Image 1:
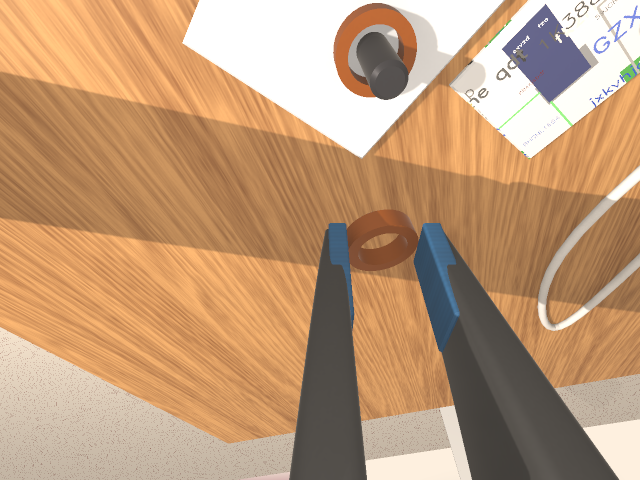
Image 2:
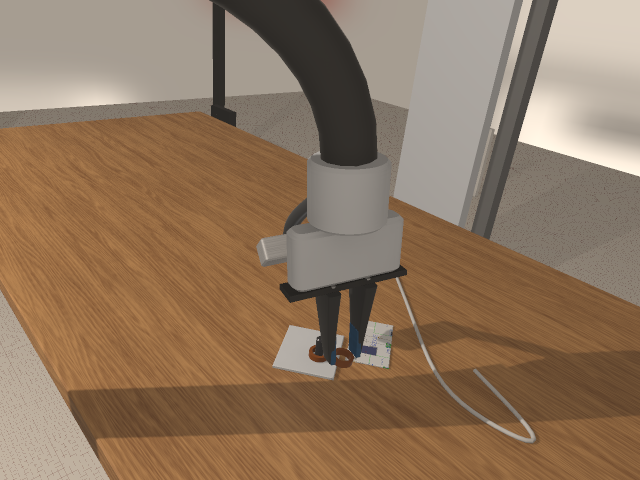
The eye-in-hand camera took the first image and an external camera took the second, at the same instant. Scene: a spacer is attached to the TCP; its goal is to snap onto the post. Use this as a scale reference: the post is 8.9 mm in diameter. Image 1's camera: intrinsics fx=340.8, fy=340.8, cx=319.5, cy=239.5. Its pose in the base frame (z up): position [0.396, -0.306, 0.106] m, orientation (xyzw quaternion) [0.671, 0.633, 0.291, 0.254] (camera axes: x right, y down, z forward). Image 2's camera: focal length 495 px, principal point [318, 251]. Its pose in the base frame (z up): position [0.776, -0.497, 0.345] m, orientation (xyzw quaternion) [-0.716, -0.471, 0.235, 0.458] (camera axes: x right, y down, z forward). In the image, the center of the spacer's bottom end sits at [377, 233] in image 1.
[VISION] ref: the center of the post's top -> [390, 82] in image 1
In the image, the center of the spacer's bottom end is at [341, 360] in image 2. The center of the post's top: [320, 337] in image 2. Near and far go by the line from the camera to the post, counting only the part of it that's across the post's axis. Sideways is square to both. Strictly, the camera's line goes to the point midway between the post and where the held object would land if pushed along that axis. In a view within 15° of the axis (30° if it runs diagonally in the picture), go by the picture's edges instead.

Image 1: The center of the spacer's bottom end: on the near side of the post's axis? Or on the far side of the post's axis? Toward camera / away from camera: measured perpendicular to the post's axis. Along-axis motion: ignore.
far side
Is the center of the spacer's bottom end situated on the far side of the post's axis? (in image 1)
yes
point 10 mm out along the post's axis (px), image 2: [321, 330]
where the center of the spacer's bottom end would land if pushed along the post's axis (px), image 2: [340, 364]
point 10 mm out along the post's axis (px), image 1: [400, 101]
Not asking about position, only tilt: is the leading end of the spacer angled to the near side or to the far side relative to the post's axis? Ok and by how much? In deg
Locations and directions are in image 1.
near side, 7°
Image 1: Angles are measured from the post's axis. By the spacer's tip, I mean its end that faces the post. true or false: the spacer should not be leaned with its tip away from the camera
false
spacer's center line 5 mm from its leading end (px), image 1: [381, 246]
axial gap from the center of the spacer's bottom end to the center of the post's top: 5.1 mm
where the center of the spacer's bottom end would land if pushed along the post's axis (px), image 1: [374, 222]
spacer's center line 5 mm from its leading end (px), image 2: [342, 356]
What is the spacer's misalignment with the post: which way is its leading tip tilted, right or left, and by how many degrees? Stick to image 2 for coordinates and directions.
Left, 7 degrees
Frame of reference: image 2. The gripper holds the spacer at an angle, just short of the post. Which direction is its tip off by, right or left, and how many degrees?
Left, 7 degrees
